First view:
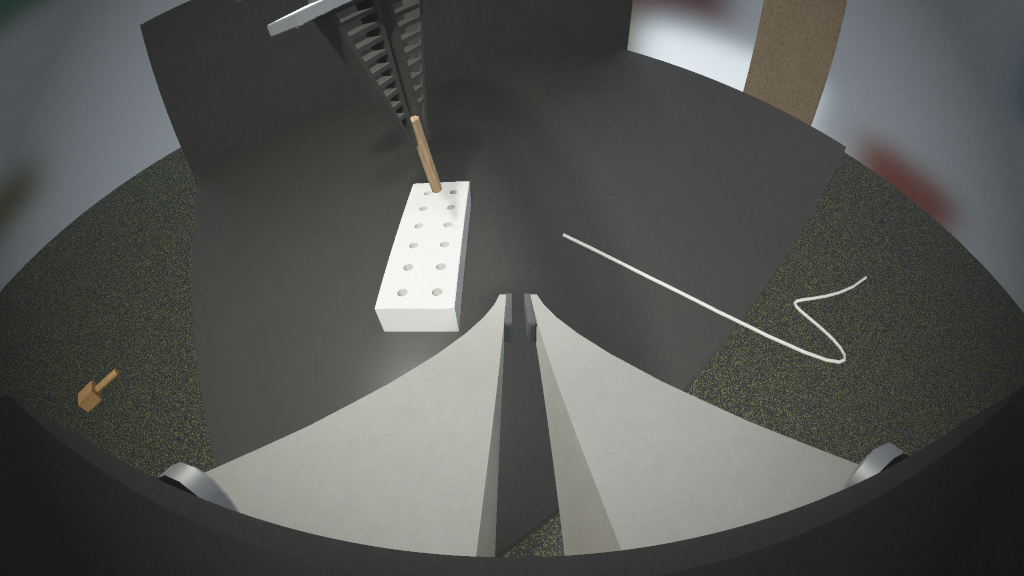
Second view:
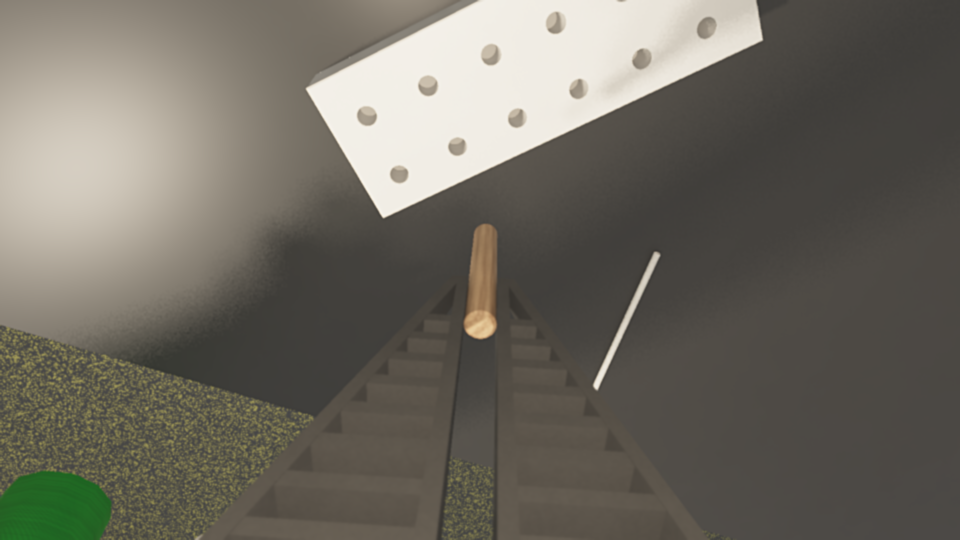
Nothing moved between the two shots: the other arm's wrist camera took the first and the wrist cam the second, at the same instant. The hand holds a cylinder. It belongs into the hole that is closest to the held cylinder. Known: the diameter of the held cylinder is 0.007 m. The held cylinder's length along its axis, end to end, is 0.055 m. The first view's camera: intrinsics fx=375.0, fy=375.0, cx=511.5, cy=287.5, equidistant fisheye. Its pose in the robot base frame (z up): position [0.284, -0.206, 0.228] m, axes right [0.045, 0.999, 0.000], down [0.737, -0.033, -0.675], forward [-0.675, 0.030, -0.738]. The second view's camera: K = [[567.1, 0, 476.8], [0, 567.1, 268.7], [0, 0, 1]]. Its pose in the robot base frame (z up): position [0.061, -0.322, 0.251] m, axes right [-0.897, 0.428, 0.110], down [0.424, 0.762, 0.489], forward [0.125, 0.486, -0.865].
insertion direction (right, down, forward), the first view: [0.00, 0.68, 0.74]
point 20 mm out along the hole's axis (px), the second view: (462, 163)
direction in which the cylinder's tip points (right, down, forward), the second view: [0.04, -0.42, 0.91]
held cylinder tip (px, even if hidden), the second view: (485, 234)
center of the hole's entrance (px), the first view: (440, 266)
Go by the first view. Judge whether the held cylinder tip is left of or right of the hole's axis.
right
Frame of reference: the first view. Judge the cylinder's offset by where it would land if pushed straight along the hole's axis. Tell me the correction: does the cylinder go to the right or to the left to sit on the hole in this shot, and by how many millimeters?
To the left, 6.3 millimeters
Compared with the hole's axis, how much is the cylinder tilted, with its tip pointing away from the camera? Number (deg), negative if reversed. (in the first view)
4
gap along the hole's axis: 69.1 mm
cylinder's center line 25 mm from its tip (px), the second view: (483, 268)
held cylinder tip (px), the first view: (437, 190)
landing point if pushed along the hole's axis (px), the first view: (449, 265)
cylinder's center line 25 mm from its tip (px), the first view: (426, 159)
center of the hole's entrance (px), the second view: (457, 146)
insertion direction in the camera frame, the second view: [-0.11, -0.49, 0.87]
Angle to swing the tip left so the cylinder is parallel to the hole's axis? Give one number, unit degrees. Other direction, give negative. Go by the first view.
9
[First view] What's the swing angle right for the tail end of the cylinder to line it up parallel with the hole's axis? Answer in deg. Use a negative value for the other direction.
9
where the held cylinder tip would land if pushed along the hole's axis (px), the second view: (464, 160)
